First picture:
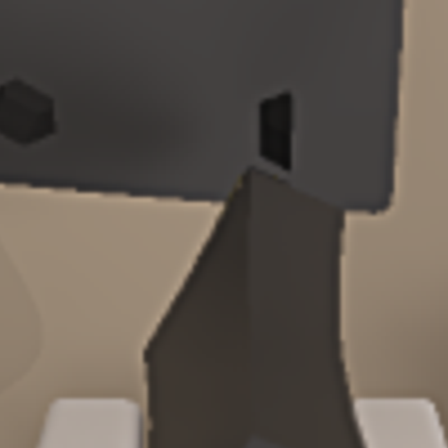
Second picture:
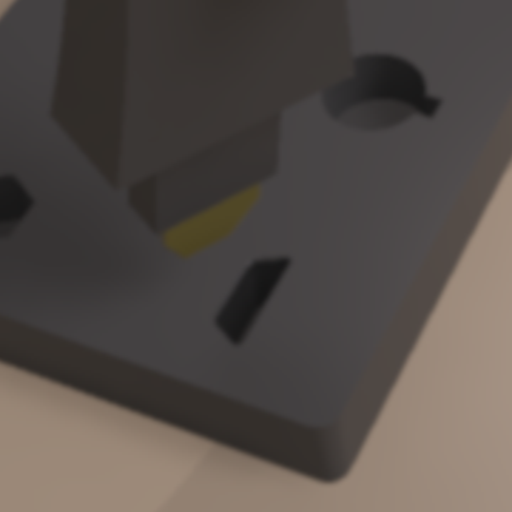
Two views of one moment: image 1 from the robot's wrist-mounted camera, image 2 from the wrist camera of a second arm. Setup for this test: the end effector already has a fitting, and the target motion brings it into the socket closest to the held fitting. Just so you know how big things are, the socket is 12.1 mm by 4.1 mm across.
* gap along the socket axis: 1.01 cm
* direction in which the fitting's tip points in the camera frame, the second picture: [-0.08, 0.73, 0.67]
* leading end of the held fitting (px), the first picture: (241, 186)
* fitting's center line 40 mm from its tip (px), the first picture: (241, 384)
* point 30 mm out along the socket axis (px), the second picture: (206, 107)
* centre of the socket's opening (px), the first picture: (274, 132)
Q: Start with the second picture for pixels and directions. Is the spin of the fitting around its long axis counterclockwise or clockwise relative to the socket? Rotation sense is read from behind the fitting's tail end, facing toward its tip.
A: clockwise
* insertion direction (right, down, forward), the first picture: [0.13, -0.42, 0.90]
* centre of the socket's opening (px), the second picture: (248, 295)
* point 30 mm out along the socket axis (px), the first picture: (243, 278)
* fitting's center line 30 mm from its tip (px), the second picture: (206, 29)
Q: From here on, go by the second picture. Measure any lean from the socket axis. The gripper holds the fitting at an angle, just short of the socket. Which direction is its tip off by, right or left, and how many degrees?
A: Left, 10 degrees
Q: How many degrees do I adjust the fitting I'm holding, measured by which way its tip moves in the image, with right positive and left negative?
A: 10°
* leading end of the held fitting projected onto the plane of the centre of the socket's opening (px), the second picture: (216, 300)
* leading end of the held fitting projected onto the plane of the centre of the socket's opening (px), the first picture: (252, 142)
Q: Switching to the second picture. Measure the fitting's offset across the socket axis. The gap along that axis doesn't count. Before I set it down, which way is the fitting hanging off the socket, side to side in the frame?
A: Left
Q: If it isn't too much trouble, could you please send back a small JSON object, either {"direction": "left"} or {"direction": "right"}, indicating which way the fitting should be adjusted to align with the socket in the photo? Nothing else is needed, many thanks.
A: {"direction": "right"}
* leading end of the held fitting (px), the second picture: (202, 241)
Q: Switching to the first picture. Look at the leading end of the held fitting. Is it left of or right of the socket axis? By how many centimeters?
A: left, 0.26 cm
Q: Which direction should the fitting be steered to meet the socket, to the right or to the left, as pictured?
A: It should be steered to the right.
